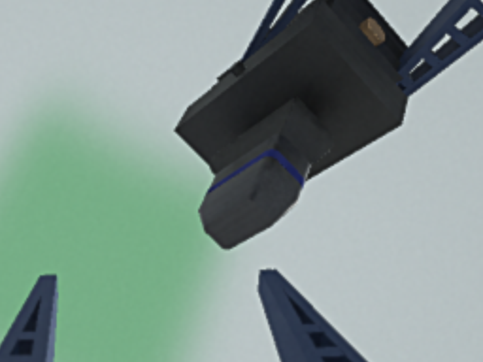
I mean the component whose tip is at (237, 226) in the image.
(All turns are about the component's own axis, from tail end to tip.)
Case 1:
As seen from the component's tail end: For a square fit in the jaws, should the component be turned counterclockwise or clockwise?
Clockwise

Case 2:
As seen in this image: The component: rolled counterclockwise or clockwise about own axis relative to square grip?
Clockwise

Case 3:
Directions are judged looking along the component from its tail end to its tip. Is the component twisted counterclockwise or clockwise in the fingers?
Counterclockwise

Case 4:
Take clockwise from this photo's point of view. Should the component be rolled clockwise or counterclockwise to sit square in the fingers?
Counterclockwise
